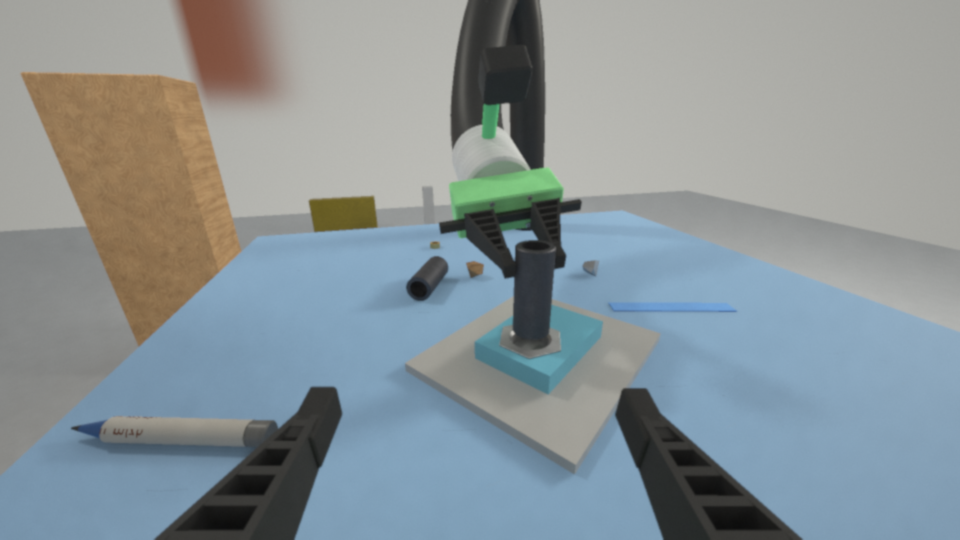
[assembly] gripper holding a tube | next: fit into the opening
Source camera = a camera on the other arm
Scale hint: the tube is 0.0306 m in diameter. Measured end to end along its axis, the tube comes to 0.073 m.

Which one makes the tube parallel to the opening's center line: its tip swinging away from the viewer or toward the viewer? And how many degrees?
0°

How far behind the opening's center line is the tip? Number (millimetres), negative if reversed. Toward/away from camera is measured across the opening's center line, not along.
-0.1

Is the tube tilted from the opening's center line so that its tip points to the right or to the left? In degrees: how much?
0°

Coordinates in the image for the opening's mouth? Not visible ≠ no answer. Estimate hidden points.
(530, 337)

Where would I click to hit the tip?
(530, 329)

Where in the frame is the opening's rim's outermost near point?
(529, 348)

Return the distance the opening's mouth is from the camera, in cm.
31.0 cm

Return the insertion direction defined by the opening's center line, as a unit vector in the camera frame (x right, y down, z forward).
[0.01, 0.93, 0.38]

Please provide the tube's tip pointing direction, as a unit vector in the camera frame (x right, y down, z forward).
[0.01, 0.93, 0.38]

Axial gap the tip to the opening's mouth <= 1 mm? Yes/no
no

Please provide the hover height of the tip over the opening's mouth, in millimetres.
8.0 mm

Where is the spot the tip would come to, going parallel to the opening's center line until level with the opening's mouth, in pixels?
(530, 337)

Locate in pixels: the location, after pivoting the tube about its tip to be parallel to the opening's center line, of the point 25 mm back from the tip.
(532, 302)
